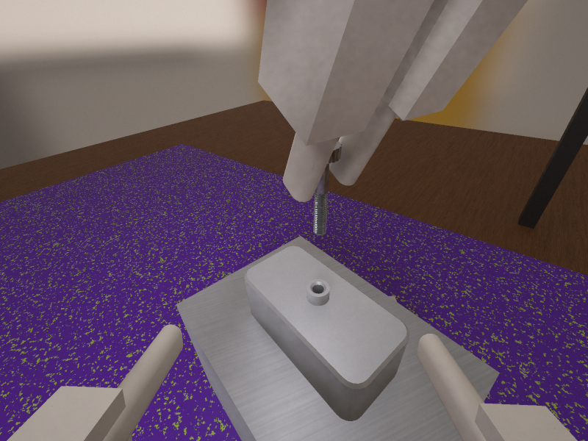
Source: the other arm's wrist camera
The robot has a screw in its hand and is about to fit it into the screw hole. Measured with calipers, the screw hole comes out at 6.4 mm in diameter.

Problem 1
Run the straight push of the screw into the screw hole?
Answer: Yes. It's lined up and straight, so slide it straight in.
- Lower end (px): (319, 232)
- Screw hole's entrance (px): (318, 287)
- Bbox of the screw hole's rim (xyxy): [312, 283, 323, 292]
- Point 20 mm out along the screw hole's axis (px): (318, 260)
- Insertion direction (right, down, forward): [0.03, 0.82, 0.57]
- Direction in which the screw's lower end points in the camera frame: [0.03, 0.82, 0.57]
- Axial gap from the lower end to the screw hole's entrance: 38 mm
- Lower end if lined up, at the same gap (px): (319, 232)
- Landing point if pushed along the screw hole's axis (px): (318, 287)
